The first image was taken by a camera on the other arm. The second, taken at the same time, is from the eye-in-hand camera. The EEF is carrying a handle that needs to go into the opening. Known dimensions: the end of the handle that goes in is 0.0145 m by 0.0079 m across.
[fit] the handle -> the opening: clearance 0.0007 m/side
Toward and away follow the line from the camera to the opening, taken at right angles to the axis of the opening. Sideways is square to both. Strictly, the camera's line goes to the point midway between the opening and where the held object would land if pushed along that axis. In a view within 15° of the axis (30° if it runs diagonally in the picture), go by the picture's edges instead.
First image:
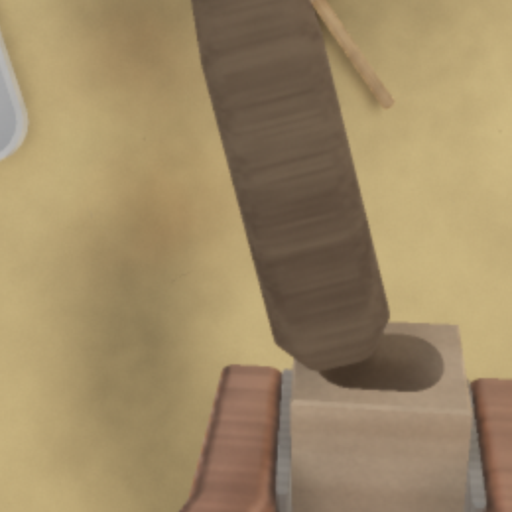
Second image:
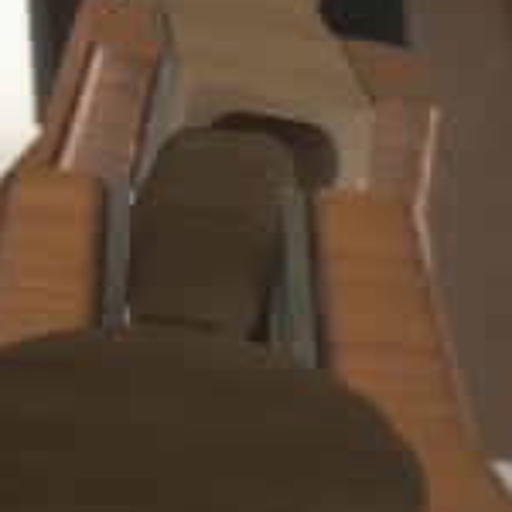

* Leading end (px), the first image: (339, 355)
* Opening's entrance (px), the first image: (378, 360)
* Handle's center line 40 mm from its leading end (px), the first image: (260, 43)
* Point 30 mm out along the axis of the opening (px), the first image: (385, 154)
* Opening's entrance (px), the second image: (269, 157)
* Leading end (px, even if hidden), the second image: (227, 162)
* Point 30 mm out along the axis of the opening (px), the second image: (329, 303)
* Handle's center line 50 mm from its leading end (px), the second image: (203, 256)
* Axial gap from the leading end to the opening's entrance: 1 mm
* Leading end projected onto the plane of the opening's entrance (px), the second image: (225, 157)
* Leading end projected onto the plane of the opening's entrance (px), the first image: (339, 363)

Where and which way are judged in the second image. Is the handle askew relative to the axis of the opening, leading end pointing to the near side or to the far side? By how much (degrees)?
Far side, 19.4°

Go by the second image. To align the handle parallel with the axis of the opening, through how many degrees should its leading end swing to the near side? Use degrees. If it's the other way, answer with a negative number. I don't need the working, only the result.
19.4

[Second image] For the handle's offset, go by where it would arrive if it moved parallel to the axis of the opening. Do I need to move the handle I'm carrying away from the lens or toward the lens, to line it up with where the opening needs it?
I need to move it away from the lens.

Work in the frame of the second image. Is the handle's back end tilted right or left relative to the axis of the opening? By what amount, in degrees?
Left, 4.5°

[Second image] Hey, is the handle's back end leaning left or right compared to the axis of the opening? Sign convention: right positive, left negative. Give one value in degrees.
-4.5

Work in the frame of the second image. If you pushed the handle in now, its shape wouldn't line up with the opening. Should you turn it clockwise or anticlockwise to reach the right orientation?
Turn it clockwise.

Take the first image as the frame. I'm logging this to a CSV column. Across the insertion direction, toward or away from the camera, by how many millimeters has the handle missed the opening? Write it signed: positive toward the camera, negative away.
1

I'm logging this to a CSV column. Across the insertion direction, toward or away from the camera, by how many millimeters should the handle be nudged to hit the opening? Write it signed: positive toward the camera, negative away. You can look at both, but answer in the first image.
-1
